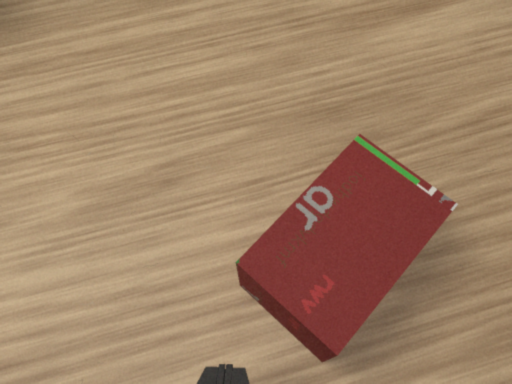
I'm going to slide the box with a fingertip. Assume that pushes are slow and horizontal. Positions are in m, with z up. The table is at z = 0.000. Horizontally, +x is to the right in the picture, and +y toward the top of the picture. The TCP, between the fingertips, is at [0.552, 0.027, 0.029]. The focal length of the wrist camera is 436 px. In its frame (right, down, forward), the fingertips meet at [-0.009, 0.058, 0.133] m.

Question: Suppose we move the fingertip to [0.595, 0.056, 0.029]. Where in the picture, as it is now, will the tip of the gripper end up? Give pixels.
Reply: [361, 290]

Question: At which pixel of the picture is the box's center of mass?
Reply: [340, 247]

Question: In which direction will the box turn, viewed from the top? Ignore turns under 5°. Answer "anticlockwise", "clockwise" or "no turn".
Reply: anticlockwise

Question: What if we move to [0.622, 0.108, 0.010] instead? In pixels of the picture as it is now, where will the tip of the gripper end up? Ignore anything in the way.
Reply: [402, 175]
